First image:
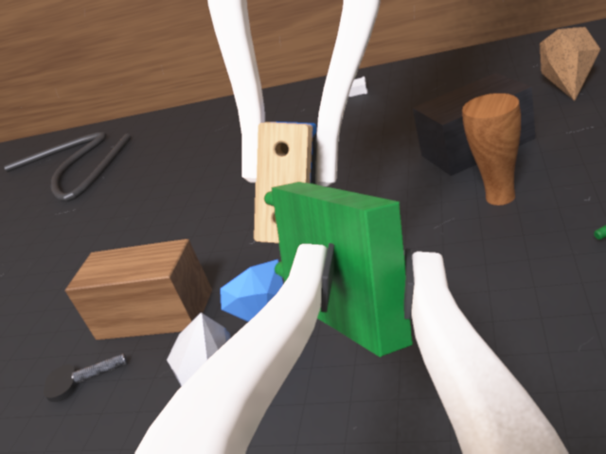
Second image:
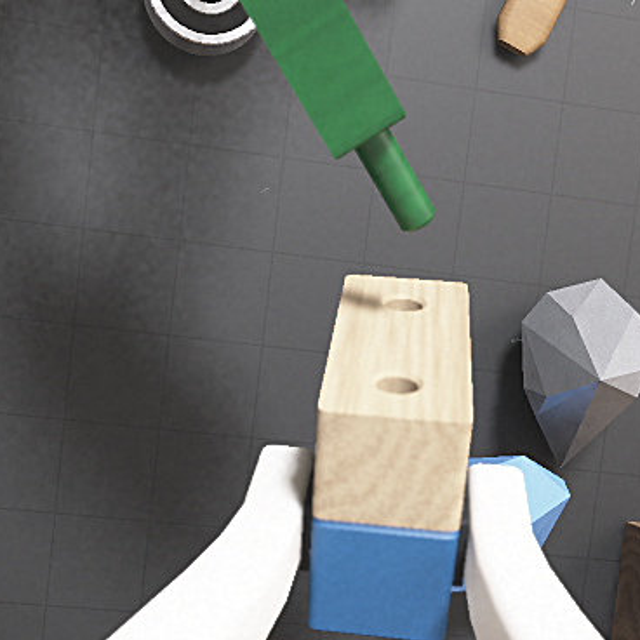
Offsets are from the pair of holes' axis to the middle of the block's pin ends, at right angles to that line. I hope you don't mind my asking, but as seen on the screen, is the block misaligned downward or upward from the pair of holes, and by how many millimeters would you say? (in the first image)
Downward, 14.7 mm
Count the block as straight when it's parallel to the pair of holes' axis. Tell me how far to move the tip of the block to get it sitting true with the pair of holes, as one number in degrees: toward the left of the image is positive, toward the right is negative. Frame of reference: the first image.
-33°
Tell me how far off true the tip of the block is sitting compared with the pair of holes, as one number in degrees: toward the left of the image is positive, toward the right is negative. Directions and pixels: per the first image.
33°
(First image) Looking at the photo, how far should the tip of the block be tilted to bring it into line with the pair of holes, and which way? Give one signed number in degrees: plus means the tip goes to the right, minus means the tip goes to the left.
33°
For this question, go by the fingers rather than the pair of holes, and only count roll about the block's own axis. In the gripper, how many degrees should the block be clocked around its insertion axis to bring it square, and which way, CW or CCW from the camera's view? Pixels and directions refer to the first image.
11° CW
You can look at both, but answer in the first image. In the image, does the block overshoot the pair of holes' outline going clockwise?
No.
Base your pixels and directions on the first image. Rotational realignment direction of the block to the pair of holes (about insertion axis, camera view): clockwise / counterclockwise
clockwise
